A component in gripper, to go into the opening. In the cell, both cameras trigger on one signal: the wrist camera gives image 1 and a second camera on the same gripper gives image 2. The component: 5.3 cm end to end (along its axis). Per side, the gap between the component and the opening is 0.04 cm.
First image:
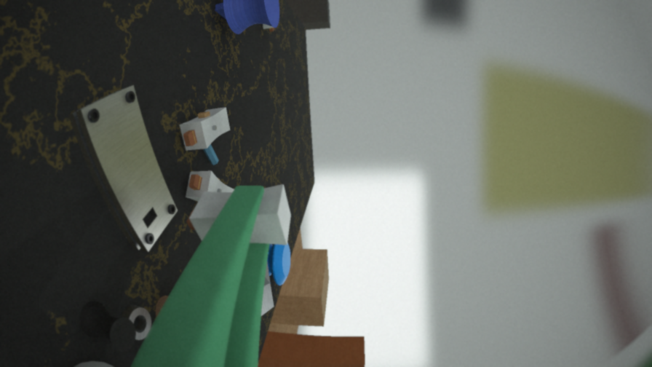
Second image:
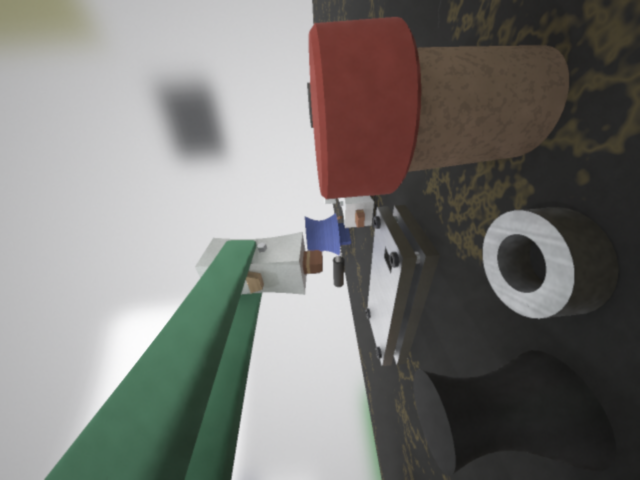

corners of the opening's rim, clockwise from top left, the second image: [385, 247], [392, 263], [390, 273], [384, 257]
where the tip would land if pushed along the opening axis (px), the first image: [152, 217]
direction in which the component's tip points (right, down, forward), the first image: [-1.00, 0.09, 0.04]
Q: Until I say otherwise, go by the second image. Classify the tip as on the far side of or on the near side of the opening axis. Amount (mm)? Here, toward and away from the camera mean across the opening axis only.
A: 1 mm to the far side
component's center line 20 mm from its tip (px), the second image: [280, 263]
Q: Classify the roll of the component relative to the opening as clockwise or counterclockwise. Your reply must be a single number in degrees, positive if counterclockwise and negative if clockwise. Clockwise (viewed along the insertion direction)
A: 2
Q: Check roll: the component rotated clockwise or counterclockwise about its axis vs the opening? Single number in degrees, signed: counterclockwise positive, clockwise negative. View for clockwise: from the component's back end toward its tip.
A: 2
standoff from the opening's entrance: 30 mm
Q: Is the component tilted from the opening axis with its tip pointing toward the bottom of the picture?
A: yes
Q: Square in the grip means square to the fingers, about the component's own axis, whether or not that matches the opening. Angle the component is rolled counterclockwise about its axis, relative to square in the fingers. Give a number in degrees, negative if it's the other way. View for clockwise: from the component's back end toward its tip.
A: 0
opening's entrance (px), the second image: [387, 260]
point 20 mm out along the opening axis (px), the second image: [344, 264]
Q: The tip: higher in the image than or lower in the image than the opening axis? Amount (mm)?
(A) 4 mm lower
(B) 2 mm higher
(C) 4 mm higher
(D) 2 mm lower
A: B
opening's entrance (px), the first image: [150, 217]
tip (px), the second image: [322, 261]
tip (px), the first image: [190, 219]
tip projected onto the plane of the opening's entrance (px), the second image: [387, 255]
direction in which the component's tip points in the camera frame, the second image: [1.00, -0.07, -0.07]
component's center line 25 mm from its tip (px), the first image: [231, 217]
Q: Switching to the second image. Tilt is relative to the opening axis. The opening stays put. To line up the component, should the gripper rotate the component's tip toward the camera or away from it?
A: Rotate the tip 5° away from the camera.
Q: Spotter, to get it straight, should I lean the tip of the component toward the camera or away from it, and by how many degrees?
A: Away from the camera, 5°
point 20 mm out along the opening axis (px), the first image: [174, 219]
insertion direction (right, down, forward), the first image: [-1.00, 0.01, 0.09]
